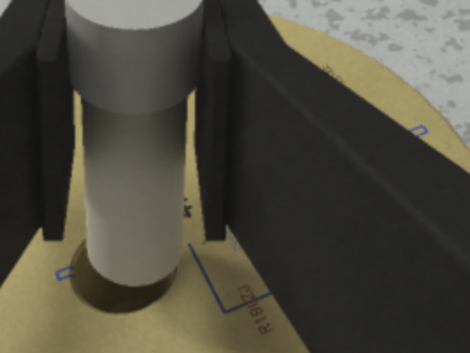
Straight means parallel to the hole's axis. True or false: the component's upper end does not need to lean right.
true

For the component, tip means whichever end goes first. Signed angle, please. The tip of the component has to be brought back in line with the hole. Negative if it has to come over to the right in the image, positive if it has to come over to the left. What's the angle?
-9°

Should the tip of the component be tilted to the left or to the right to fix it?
The tip should be tilted to the right.

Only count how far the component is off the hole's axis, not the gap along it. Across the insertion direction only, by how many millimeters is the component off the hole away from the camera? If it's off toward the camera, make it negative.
-1.3 mm

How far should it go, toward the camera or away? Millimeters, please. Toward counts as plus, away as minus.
-1.3 mm

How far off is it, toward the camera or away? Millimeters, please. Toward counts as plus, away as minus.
+1.3 mm

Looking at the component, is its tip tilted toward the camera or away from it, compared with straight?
toward

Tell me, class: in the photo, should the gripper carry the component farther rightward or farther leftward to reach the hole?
It should carry it farther leftward.

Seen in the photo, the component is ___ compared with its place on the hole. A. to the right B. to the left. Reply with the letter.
A

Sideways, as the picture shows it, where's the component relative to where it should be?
Too far right
